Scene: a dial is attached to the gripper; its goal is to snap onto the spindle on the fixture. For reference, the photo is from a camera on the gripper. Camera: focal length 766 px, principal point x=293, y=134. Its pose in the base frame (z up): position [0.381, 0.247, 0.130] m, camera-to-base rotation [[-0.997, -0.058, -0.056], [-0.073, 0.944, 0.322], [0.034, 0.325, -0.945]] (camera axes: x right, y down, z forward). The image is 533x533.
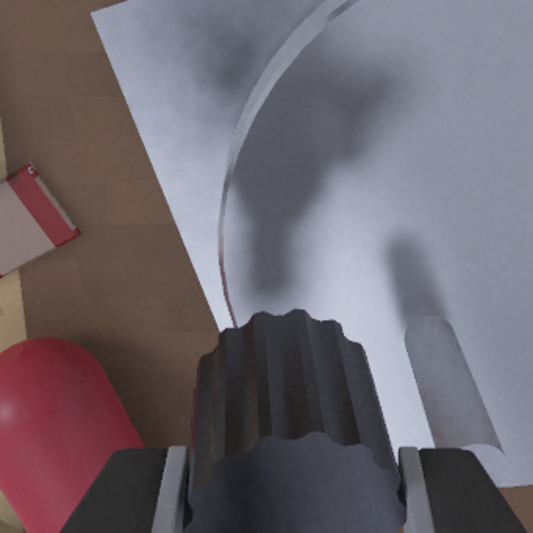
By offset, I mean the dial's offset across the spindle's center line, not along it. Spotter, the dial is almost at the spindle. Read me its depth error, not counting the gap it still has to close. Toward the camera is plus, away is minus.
+20.7 mm
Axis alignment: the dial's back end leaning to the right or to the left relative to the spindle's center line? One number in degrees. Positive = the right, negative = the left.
+2
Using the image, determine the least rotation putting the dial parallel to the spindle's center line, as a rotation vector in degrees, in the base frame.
[0, 2, 0]
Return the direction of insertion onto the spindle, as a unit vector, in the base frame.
[0.00, 0.00, -1.00]
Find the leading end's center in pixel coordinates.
x=283, y=386
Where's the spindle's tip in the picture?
x=476, y=470
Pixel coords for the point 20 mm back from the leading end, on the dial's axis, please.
x=295, y=511
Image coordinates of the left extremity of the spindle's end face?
x=443, y=476
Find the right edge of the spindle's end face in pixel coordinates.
x=508, y=464
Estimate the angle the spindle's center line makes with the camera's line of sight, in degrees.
45 degrees
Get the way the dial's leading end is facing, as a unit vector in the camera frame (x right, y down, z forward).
[-0.07, -0.32, 0.94]
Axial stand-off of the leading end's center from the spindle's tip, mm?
1.7 mm
